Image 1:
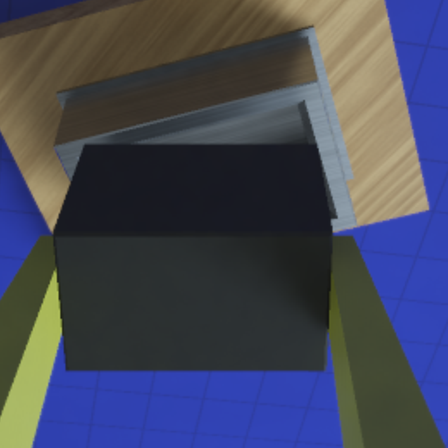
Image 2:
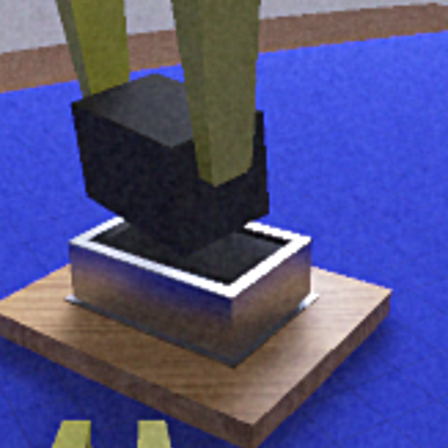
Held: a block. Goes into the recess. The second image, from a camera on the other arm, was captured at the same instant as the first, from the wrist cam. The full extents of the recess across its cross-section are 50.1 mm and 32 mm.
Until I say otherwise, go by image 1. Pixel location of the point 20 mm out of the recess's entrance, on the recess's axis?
x=212, y=248
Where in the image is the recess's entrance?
x=211, y=188
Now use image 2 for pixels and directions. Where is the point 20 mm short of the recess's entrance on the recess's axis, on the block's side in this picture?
x=187, y=179
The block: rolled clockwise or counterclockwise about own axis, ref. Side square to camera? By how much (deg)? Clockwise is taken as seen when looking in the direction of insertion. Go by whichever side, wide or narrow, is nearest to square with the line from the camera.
counterclockwise, 34°
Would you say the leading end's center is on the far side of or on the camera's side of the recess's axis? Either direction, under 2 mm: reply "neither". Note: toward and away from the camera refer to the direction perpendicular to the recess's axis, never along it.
camera's side
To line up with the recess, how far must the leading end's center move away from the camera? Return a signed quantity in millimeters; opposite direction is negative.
6
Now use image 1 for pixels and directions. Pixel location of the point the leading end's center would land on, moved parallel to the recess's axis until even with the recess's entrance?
x=202, y=166
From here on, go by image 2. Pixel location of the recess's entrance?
x=189, y=240
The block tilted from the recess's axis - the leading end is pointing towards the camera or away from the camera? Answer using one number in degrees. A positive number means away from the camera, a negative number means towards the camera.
6
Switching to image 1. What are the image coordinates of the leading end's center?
x=202, y=205
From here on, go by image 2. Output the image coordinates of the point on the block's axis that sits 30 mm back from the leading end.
x=162, y=113
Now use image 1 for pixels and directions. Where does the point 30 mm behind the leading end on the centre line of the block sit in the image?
x=195, y=297
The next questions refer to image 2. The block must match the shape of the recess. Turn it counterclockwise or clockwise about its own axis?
counterclockwise
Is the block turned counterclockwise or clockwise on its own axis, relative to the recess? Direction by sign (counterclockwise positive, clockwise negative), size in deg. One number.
-15
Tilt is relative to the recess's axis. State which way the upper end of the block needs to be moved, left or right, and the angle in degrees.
Right, 4 degrees
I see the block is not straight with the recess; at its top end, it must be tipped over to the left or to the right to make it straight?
It must be tipped to the right.
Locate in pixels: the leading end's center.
x=174, y=206
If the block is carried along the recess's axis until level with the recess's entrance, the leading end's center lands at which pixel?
x=176, y=248
